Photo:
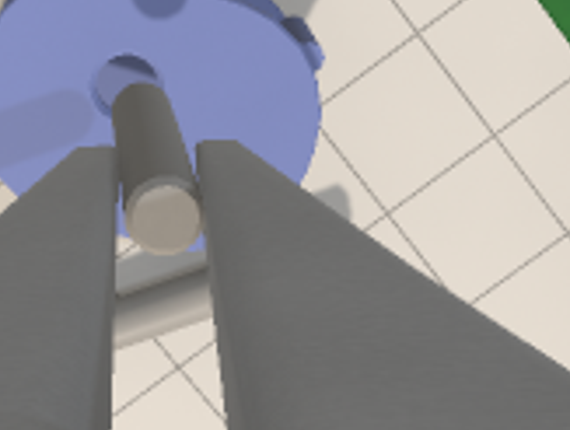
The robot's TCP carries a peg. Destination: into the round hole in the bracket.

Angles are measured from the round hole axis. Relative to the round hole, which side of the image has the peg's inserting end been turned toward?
Left
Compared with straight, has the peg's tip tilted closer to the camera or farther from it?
Farther from the camera.
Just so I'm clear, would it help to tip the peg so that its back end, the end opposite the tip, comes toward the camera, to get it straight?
No
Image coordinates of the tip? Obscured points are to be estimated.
[141, 110]
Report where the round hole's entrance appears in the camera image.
[126, 86]
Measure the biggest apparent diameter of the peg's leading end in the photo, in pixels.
49 px
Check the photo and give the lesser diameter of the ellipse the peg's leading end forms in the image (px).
47 px
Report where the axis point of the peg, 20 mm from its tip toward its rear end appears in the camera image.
[149, 146]
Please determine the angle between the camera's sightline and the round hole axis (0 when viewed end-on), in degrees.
15 degrees
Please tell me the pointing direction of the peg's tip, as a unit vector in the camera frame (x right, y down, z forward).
[-0.10, -0.13, 0.99]
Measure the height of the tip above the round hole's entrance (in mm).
12.9 mm
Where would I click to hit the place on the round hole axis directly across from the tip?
[126, 110]
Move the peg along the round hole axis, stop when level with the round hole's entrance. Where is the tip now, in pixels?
[141, 86]
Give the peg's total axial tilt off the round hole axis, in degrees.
4 degrees
